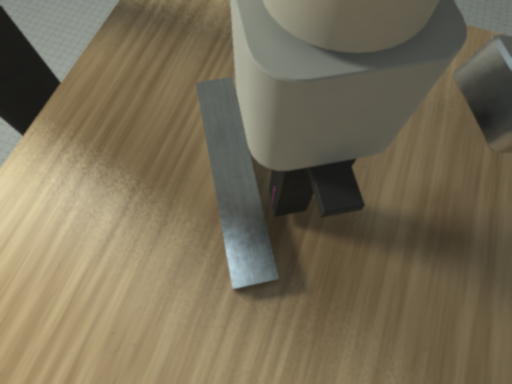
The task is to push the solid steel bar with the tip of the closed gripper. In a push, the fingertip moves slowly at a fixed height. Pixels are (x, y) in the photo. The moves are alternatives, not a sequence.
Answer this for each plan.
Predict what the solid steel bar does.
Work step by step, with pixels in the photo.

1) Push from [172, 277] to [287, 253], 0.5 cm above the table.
Center of mass: [232, 173]
Looking along the push, its line passes 6.5 cm right of the center of mass.
Pushing on the right turns it counterclockwise.
Answer: It slides, and turns counterclockwise by about 30° (seen from above).

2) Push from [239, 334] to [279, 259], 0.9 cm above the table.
Center of mass: [232, 173]
Looking along the push, its line passes 5.9 cm right of the center of mass.
Pushing on the right turns it counterclockwise.
Answer: It slides, and turns counterclockwise by about 10° (seen from above).

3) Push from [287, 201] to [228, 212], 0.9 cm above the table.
Center of mass: [232, 173]
Looking along the push, its line passes 3.0 cm left of the center of mass.
Pushing on the left turns it clockwise.
Answer: It slides, and turns clockwise by about 25° (seen from above).

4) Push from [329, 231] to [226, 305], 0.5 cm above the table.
Center of mass: [232, 173]
Looking along the push, its line passes 7.5 cm left of the center of mass.
Pushing on the left turns it clockwise.
Answer: It slides, and turns clockwise by about 25° (seen from above).

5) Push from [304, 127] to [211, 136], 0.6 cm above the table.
Center of mass: [232, 173]
Looking along the push, its line passes 3.4 cm right of the center of mass.
Pushing on the right turns it counterclockwise.
Answer: It slides, and turns counterclockwise by about 25° (seen from above).
